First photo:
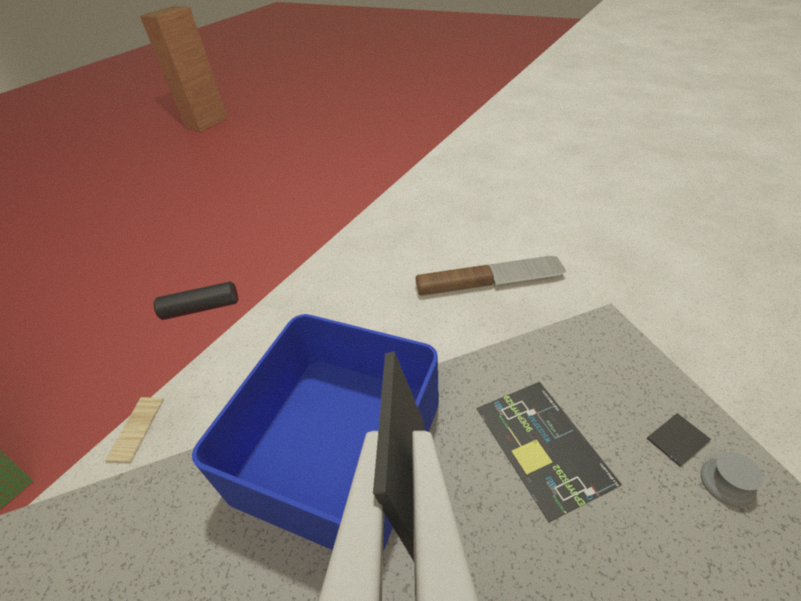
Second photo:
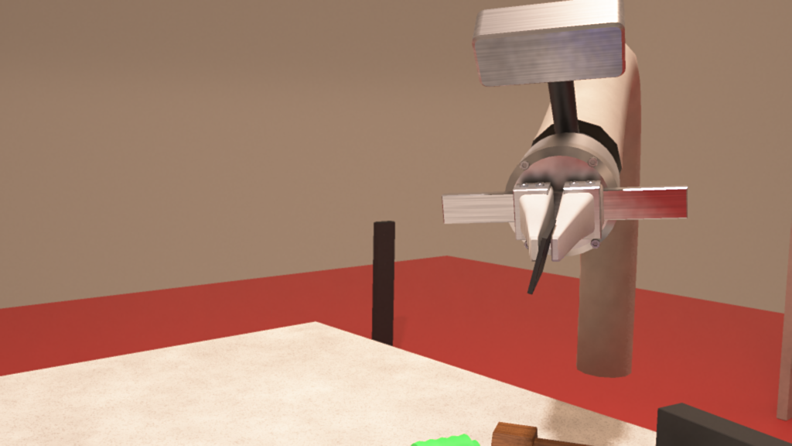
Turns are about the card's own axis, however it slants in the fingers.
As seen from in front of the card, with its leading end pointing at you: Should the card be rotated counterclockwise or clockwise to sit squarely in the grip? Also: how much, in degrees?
counterclockwise, 17 degrees
